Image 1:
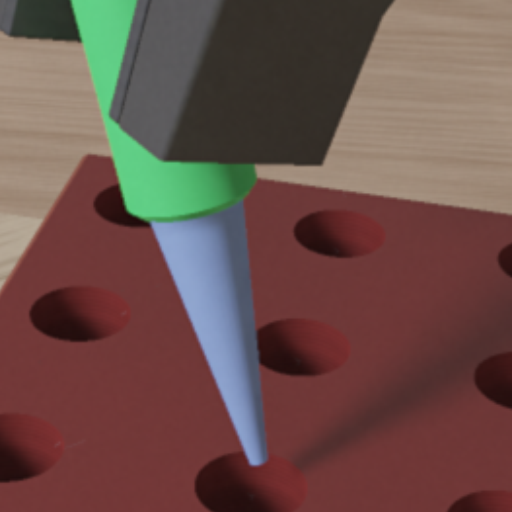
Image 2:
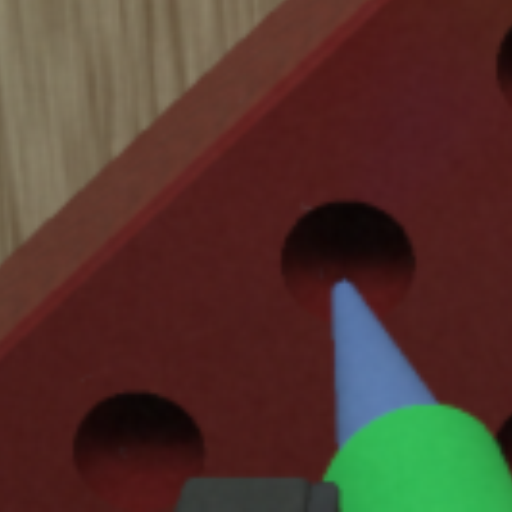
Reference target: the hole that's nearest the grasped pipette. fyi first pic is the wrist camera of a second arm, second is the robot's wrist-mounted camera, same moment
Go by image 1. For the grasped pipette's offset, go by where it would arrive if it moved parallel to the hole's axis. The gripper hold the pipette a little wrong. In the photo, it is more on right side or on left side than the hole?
Right side
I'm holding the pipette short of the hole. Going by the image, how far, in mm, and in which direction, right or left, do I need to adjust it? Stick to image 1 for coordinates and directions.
0.7 mm, left
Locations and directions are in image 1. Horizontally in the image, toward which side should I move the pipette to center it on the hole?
The left.
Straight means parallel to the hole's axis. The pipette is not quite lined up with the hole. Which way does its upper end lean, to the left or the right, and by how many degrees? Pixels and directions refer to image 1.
To the left, 14.7°
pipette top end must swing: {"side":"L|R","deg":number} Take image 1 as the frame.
{"side":"R","deg":14.7}
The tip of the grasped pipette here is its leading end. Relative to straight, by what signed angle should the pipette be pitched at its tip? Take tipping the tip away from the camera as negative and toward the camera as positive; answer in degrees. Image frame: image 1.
-10.8°
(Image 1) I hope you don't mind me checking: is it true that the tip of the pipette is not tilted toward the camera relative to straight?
No
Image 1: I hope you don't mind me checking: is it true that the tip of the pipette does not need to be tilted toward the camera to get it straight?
Yes
